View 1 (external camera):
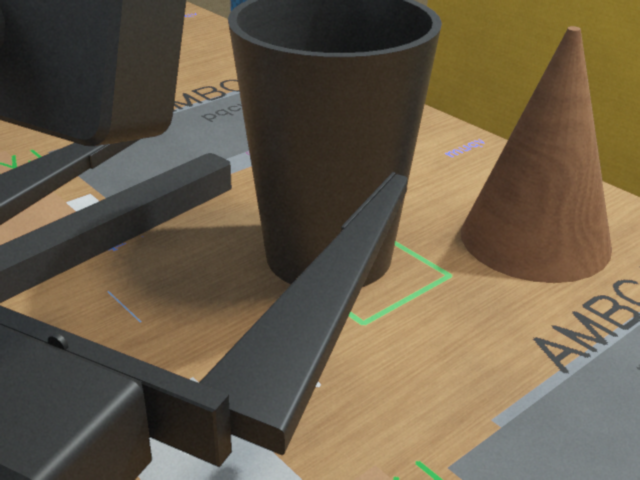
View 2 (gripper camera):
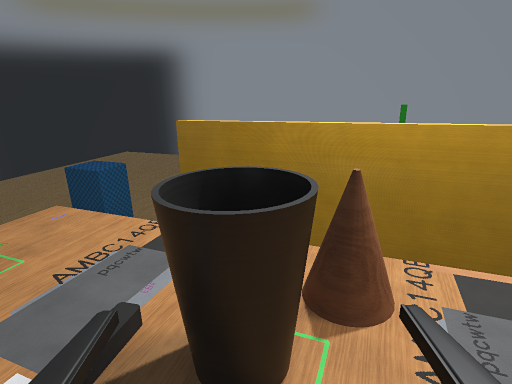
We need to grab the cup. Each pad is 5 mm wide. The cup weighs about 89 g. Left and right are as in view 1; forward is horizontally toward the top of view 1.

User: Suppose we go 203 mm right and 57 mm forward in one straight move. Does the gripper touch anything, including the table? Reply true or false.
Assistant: true
